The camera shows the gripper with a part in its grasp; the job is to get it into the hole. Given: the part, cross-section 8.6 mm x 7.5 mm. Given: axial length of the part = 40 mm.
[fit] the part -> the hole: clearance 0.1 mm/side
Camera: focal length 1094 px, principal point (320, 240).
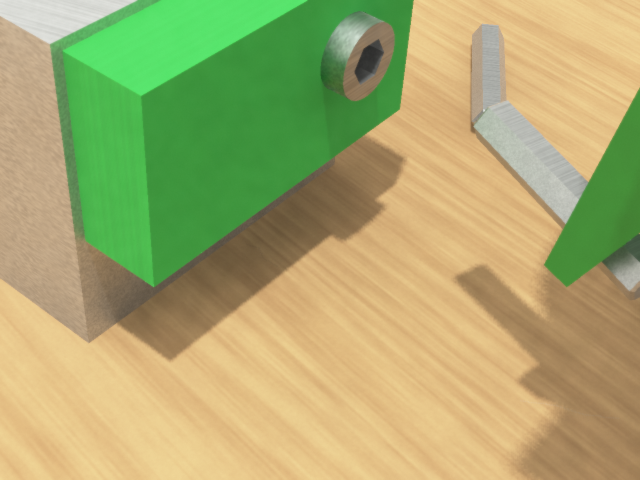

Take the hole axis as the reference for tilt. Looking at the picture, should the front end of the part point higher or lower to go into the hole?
lower
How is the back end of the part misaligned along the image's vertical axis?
Tilted down
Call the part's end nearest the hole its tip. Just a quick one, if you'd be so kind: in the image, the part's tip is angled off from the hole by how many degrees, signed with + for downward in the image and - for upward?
-18°
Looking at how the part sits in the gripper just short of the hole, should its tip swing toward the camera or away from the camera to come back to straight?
Its tip should swing 6° toward the camera.
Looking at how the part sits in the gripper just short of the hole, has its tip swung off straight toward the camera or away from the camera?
Its tip has swung 6° away from the camera.
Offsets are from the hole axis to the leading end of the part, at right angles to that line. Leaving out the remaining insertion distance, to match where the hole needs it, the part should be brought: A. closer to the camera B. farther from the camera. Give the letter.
A
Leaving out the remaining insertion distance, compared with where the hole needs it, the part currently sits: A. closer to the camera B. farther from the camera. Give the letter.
B
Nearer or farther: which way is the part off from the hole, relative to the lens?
Farther
